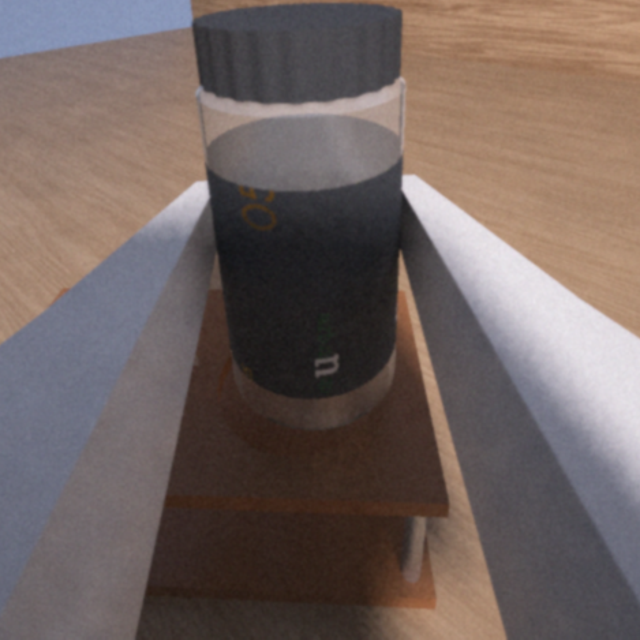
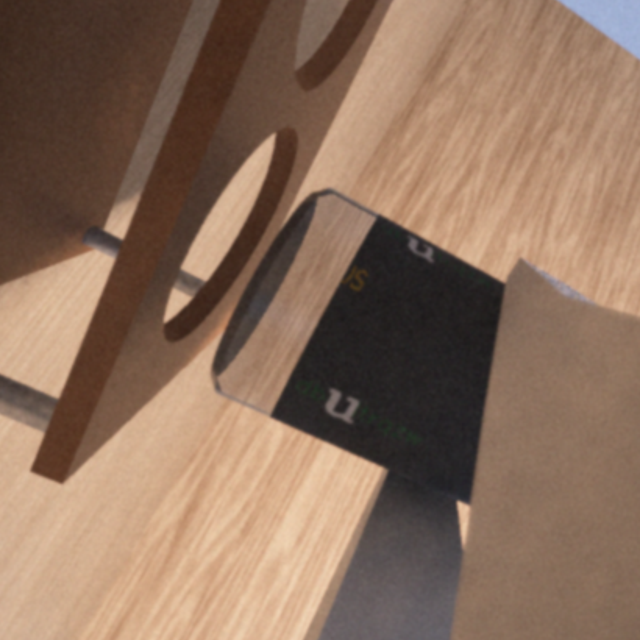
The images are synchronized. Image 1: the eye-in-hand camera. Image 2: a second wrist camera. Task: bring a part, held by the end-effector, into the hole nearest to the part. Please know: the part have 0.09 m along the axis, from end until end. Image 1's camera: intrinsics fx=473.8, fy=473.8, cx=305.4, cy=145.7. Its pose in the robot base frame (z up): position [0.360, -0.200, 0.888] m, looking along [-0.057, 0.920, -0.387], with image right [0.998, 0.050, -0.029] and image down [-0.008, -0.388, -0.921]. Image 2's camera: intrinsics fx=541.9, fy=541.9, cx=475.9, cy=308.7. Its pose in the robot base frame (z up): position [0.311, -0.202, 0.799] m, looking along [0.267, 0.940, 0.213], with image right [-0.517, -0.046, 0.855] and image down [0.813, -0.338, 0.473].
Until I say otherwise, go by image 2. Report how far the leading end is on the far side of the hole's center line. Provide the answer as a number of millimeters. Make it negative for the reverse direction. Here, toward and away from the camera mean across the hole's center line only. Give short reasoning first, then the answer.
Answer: Image 2: leading end at (267, 284), hole at (237, 235)
Image 1: leading end at (314, 361), hole at (297, 379)
Let g be the gap along the axis, d the offset away from image 2's camera, and s the offset downward in image 2
s ≈ 5.3 mm
In image 2 it looks 8.6 mm out along the axis: 0.98 g + 0.21 d - 0.01 s = 8.6
In image 1 it looks 4.0 mm out along the axis: 0.66 g + 0.66 d - 0.36 s = 4.0
Solving: g = 8.8 mm, d = 0.2 mm
Answer: 0.2
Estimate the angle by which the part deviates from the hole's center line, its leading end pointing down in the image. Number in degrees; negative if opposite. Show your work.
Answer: Leading end at (267, 284)
30 mm back along its center line: (411, 355)
If it were straight, that would be at (410, 357)
The difference has a component of 2.3 px up in the image
At about 5.12 px/mm, that's 2.3 / 5.12 = 0.4 mm
Its back end leans asin(0.4 / 30) = 1° that way, so its leading end points down in the image
Answer: 1
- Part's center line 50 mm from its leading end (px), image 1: (306, 196)
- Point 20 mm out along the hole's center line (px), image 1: (294, 323)
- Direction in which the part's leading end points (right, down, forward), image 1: [0.04, 0.92, 0.38]
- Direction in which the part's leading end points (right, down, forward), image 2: [-0.86, -0.46, -0.21]
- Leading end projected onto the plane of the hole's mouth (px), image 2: (222, 260)
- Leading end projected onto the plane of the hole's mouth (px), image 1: (314, 384)
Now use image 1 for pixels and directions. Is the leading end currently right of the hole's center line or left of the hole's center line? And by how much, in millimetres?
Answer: Right, 4.8 mm
